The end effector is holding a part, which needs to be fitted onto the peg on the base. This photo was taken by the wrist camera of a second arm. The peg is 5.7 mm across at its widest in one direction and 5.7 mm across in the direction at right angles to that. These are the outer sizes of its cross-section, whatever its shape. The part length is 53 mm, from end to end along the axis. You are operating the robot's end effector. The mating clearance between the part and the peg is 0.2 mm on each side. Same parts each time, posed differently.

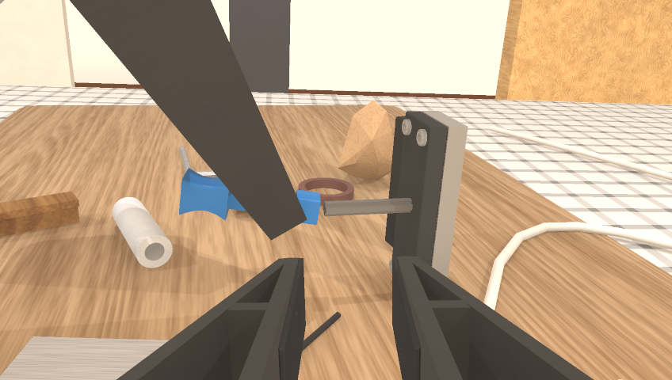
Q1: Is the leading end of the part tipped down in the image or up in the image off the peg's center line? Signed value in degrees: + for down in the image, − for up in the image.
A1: 10
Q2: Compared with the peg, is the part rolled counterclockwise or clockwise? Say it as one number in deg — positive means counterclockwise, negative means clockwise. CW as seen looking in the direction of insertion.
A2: 0
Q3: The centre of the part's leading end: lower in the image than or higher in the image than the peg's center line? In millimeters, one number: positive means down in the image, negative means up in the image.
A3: -0.2
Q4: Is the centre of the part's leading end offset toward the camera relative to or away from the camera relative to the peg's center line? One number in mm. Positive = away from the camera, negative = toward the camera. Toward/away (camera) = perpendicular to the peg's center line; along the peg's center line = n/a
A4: -1.8
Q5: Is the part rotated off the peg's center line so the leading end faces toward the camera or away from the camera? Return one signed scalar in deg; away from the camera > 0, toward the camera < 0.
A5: -6
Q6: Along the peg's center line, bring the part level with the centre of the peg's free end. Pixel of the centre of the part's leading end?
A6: [325, 208]

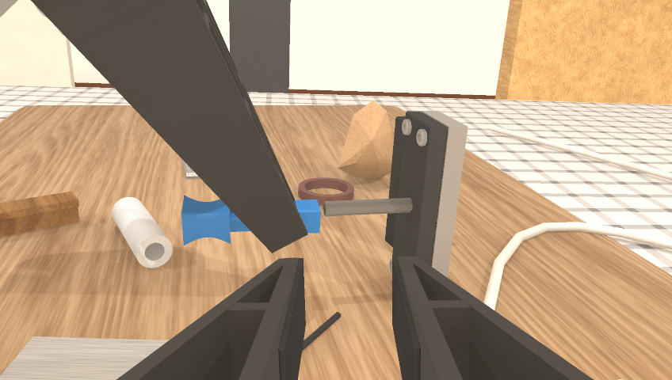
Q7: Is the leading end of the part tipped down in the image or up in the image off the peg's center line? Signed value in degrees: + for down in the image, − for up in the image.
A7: 1
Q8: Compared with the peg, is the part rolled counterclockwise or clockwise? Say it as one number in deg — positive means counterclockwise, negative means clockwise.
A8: -6
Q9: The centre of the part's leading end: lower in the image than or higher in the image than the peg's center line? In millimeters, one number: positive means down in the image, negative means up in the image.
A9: 2.8
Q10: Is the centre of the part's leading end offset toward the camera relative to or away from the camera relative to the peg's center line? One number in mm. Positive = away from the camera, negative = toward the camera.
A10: 1.1
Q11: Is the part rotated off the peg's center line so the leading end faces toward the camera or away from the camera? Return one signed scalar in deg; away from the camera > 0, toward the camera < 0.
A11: -3
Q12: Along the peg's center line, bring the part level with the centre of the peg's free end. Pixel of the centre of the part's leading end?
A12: [324, 215]

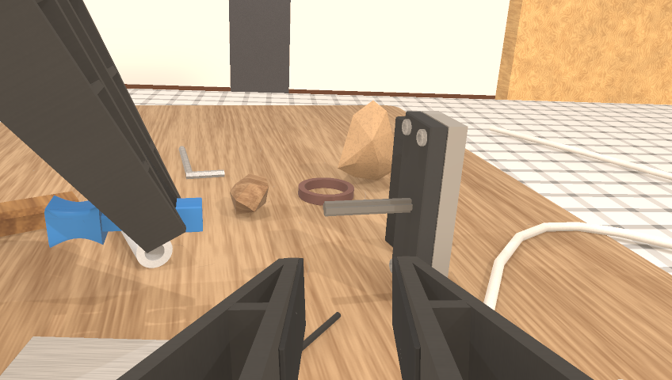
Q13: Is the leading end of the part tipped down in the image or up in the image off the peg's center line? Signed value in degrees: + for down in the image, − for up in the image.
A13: 0
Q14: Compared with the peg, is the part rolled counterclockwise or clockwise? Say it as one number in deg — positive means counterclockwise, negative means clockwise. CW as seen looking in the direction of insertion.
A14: 0
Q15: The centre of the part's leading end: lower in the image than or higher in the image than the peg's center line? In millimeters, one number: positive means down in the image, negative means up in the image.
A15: 0.0
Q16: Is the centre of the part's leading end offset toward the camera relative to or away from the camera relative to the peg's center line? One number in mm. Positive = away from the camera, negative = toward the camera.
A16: 0.0
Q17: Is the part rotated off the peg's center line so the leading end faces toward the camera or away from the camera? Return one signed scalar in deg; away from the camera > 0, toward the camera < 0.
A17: 0
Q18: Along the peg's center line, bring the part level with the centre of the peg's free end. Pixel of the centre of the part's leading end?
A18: [324, 208]

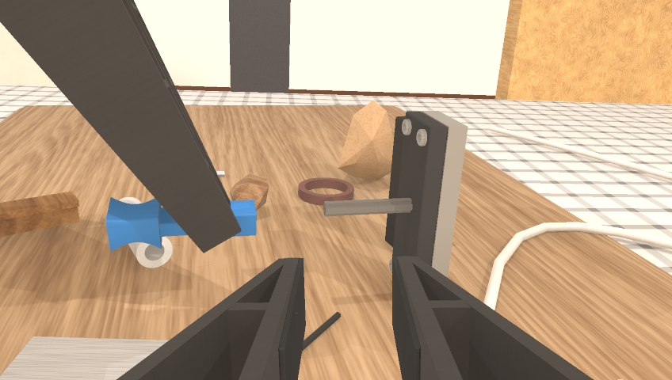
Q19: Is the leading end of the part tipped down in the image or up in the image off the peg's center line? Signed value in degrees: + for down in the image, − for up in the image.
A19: 0
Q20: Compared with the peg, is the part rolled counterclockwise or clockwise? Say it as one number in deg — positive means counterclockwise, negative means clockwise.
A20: -13
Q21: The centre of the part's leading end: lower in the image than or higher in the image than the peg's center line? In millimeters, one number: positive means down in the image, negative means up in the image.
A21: 2.2
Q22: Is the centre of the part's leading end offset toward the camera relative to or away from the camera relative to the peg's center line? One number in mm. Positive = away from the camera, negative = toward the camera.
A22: -1.3
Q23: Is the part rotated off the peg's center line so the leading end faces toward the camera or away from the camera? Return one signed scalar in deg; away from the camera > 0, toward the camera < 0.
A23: 0
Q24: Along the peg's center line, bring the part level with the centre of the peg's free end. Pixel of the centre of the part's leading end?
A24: [325, 214]

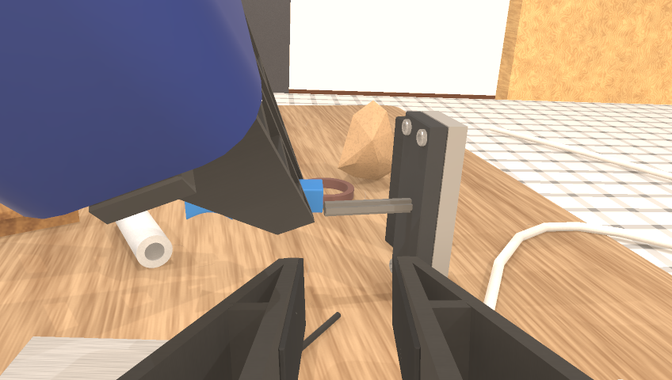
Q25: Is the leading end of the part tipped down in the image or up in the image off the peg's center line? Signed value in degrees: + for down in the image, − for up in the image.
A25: 3
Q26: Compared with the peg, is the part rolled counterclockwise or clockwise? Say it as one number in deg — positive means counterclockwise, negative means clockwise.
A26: -5
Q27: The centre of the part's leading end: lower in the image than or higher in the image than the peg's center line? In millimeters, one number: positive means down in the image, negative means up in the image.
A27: -5.3
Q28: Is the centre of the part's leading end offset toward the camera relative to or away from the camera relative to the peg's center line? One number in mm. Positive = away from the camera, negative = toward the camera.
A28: -2.0
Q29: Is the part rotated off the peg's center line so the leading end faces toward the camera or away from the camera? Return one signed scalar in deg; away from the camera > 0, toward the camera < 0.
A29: -9
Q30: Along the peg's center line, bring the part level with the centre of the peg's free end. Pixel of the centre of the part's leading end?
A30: [325, 195]

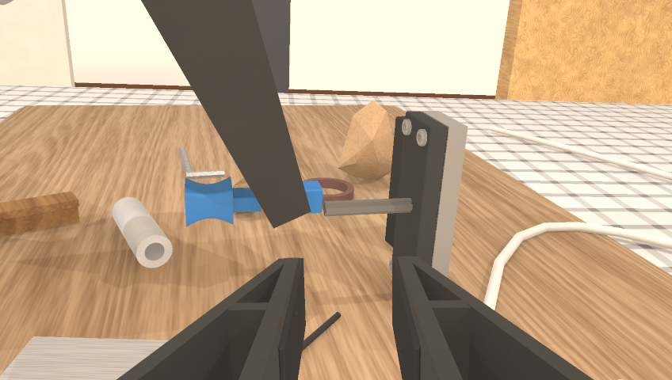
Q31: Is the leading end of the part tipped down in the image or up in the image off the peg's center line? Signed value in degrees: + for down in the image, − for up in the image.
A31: 0
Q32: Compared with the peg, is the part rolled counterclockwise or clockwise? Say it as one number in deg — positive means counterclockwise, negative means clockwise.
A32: -2
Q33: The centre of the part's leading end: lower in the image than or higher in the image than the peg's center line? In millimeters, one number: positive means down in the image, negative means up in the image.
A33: -5.1
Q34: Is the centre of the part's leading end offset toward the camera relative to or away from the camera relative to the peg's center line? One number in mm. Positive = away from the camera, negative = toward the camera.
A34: 1.6
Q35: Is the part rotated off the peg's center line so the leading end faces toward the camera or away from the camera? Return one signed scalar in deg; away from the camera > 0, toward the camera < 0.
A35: 0
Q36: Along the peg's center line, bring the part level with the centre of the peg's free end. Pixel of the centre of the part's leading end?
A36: [323, 196]

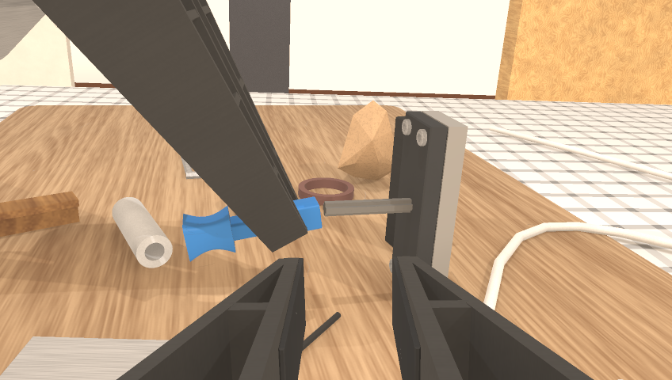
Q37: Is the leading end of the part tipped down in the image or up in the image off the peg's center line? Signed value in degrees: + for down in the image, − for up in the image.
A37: -8
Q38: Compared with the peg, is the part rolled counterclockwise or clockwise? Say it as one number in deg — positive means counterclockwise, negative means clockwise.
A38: 0
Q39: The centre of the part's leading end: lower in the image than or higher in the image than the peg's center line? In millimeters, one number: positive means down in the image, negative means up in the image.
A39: 1.2
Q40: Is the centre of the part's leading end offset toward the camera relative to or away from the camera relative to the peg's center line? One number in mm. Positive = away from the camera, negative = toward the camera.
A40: 1.7
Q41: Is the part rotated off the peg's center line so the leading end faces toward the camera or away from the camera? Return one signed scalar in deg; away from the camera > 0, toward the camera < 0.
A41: -4
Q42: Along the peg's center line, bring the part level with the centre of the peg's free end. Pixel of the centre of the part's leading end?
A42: [323, 211]

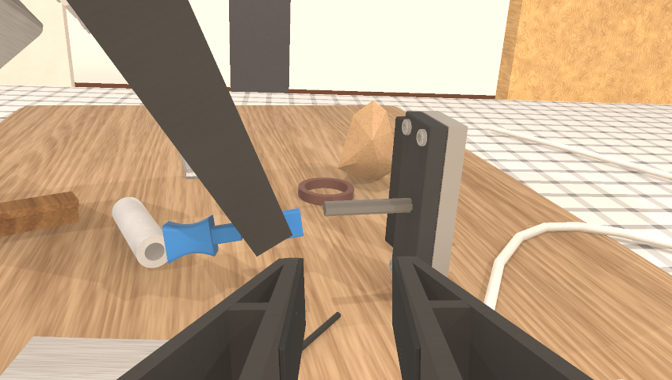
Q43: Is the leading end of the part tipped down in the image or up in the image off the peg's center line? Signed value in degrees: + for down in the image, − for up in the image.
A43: -6
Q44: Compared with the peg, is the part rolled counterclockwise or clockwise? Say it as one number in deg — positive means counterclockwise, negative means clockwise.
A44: 17
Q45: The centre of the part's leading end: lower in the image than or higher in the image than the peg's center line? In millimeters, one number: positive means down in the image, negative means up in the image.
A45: 4.8
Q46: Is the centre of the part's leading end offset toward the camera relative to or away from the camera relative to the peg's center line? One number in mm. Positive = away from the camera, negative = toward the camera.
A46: 2.1
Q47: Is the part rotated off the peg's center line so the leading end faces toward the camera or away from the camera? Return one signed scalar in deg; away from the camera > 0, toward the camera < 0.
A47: -8
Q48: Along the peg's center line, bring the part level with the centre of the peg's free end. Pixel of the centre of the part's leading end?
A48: [323, 220]
